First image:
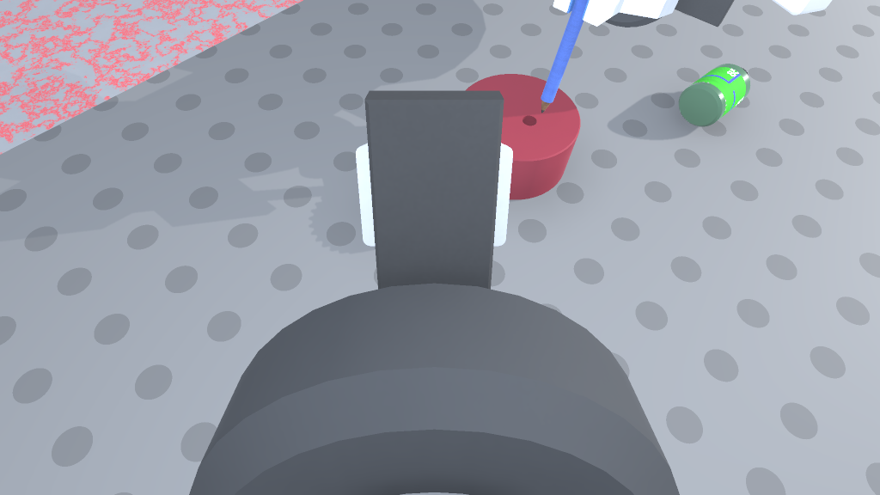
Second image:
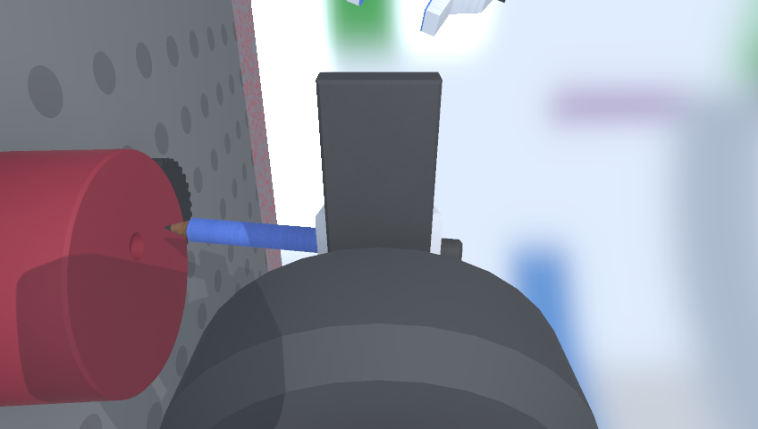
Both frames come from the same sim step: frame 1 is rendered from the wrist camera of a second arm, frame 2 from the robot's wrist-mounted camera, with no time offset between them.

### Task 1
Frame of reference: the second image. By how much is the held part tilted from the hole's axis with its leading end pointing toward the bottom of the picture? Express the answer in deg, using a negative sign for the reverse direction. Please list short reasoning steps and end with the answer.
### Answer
Leading end at (165, 227)
50 mm back along its center line: (318, 240)
If it were straight, that would be at (323, 222)
The difference has a component of 17.9 px toward the bottom of the picture
At about 3.19 px/mm, that's 17.9 / 3.19 = 5.6 mm
Its tail end leans asin(5.6 / 50) = 6° that way, so its leading end points toward the top of the picture
=> -6
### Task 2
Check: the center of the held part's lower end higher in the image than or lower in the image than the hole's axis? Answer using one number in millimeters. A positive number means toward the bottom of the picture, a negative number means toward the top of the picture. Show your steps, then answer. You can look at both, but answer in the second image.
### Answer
Leading end at (165, 227), hole at (136, 246)
Gap along the axis ≈ 10.7 mm
Pushed straight in, it lands at (131, 228)
Its miss has a component of 18.3 px toward the top of the picture
Scale that way ≈ 3.13 px/mm
Offset = 18.3 / 3.13 = 5.8 mm
=> -5.8
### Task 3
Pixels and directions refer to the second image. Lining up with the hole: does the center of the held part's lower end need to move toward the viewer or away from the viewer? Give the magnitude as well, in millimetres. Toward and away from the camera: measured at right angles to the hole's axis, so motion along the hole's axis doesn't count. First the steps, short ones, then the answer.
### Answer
The second image: leading end at (165, 227), hole at (136, 246)
The first image: leading end at (542, 112), hole at (529, 120)
Let g be the gap along the axis, d the offset away from the second image's camera, and s the offset downward in the second image
s ≈ -5.9 mm
In the second image it looks 8.1 mm out along the axis: 0.9 g + 0.43 d + 0.01 s = 8.1
In the first image it looks 6.2 mm across the axis (right is positive): -0.82 d - 0.57 s = 6.2
Solving: g = 10.7 mm, d = -3.5 mm
=> Away, 3.5 mm
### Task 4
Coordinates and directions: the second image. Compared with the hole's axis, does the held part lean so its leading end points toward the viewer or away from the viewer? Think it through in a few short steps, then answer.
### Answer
If it were straight, the held part would be seen about 67° from end-on
It's seen about 58° from end-on
Its tail end leans 67 - 58 = 9° toward the viewer, so its leading end points away from the viewer
=> Away
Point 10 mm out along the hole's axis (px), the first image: (532, 108)
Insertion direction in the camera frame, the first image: [-0.03, 0.54, 0.84]
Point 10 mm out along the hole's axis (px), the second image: (168, 245)
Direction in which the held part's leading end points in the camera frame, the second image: [-0.99, -0.08, 0.12]
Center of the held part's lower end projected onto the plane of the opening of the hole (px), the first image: (538, 125)
